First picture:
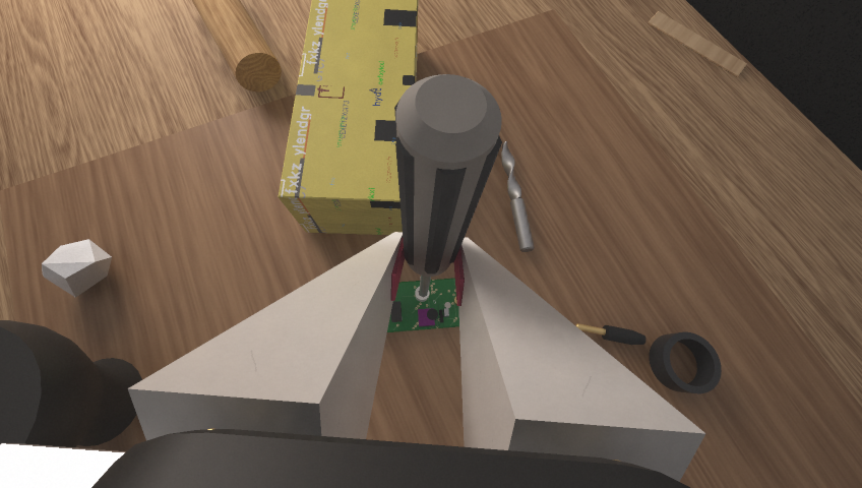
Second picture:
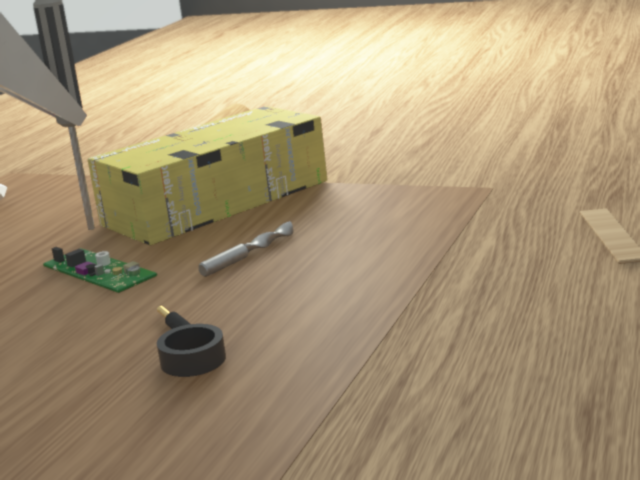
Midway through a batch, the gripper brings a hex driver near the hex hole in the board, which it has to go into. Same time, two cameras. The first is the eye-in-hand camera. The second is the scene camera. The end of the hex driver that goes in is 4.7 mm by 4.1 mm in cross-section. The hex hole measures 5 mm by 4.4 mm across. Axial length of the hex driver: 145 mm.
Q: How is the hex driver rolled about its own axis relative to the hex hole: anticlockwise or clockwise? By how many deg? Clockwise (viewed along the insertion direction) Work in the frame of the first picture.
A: Can't tell exactly from this view: somewhere between 33 degrees clockwise and 2 degrees clockwise. I'd look again from closer, or from another side.
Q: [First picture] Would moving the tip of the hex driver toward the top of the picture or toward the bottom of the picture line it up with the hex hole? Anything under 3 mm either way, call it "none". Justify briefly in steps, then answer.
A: Lower end at x=423, y=293, hex hole at x=422, y=292
Gap along the axis ≈ 18.6 mm
Pushed straight in, it lands at x=422, y=299
Its miss has a component of 6.6 px toward the bottom of the picture
Scale that way ≈ 1.65 px/mm
Offset = 6.6 / 1.65 = 4.0 mm
So: up
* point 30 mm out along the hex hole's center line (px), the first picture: x=423, y=281
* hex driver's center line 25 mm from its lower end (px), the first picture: x=424, y=282
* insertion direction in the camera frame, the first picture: [-0.05, 0.31, 0.95]
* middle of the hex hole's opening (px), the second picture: x=102, y=254
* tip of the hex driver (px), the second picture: x=91, y=229
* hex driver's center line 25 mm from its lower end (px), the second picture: x=84, y=191
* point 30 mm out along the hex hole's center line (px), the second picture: x=93, y=210
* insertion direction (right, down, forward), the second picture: [0.10, 0.93, 0.36]
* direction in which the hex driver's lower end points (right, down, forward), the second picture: [0.10, 0.93, 0.36]
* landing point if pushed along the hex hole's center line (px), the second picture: x=96, y=256
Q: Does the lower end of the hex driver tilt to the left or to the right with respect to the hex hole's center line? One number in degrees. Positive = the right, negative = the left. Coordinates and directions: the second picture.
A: 0
